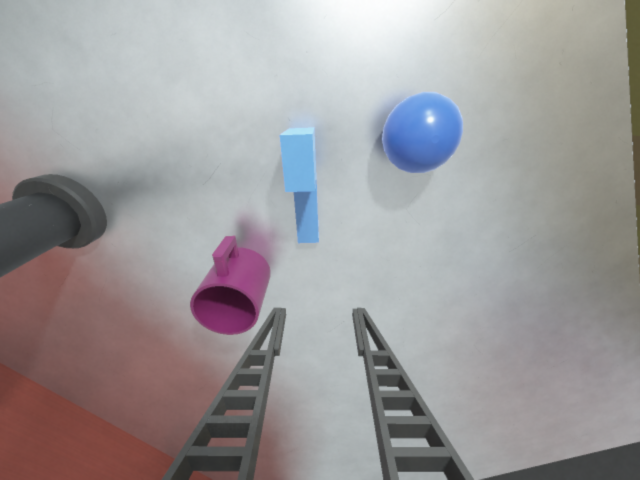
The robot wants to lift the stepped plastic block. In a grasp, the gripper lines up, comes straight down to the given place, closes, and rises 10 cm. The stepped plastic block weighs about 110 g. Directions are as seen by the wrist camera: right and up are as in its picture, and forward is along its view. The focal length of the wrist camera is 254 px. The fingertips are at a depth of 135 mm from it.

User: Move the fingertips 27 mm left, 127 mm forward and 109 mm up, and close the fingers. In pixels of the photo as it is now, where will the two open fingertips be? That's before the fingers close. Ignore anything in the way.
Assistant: (275, 170) and (309, 171)

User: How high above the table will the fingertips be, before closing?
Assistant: 32 mm

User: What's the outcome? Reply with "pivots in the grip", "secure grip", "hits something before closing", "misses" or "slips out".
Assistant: hits something before closing

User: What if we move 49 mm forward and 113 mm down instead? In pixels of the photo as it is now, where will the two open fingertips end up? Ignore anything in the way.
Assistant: (295, 447) and (343, 448)

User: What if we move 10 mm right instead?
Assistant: (305, 311) and (371, 311)

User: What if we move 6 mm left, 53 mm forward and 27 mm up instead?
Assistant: (287, 254) and (335, 254)

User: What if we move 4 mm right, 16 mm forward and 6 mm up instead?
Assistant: (295, 293) and (354, 294)

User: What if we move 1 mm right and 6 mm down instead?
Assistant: (287, 323) and (353, 323)

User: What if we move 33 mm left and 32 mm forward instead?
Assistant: (242, 297) and (295, 297)

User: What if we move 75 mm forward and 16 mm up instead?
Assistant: (298, 266) and (340, 267)

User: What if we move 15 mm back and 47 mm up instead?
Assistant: (281, 219) and (356, 219)
